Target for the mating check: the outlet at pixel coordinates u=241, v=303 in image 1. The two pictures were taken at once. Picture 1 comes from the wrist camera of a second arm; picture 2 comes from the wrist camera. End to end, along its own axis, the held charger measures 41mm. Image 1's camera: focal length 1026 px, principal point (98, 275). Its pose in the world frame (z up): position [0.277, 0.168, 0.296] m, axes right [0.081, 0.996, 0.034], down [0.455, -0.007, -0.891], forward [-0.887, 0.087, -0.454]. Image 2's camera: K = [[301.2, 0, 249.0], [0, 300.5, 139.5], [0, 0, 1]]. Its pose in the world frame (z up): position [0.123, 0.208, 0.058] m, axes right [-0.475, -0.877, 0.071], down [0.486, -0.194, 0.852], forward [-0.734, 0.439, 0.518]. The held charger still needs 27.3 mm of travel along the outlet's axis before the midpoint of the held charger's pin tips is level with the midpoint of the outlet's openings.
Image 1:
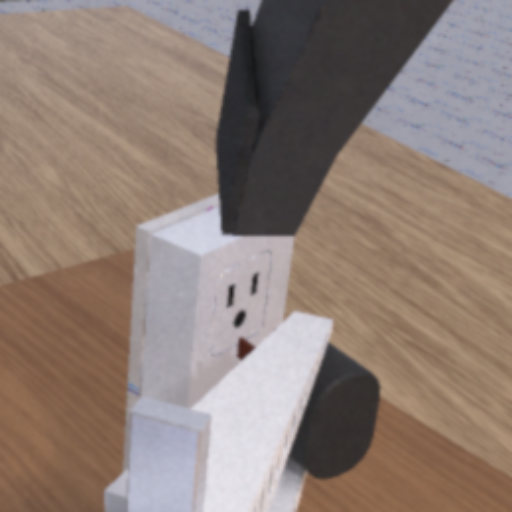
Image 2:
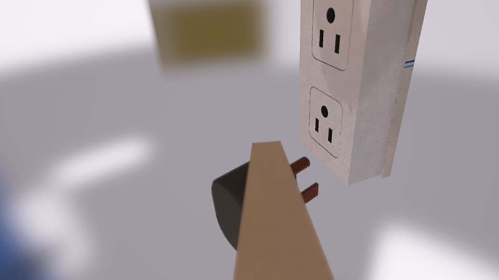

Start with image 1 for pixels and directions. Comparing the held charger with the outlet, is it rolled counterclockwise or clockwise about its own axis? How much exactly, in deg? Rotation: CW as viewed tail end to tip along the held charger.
0 deg

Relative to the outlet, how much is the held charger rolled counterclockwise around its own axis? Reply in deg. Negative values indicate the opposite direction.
0

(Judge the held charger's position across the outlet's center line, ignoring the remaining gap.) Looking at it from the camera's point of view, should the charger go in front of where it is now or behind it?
behind

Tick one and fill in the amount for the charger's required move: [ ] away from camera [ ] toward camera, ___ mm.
Away from camera, 26 mm

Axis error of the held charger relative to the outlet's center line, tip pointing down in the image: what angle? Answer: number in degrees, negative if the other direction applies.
-9

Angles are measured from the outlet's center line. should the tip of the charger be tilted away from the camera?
no

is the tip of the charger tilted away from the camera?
yes
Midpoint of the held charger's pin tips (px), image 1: (255, 356)
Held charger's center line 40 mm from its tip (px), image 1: (344, 426)
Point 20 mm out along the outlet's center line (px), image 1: (291, 326)
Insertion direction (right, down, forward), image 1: [-0.71, -0.34, 0.62]
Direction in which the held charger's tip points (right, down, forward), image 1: [-0.47, -0.40, 0.79]
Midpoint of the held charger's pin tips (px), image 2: (306, 172)
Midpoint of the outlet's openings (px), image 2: (323, 121)
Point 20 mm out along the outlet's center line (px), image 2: (289, 130)
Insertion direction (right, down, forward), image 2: [0.93, -0.24, 0.27]
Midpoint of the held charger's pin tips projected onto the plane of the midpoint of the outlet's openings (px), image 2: (359, 155)
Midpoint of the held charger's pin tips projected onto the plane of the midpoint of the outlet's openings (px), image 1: (184, 322)

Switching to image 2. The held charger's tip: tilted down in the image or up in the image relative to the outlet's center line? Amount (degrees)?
Up, 11 deg

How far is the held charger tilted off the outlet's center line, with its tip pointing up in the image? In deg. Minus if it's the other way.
11

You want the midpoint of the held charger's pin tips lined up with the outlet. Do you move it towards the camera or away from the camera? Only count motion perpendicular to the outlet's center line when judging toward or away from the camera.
Away
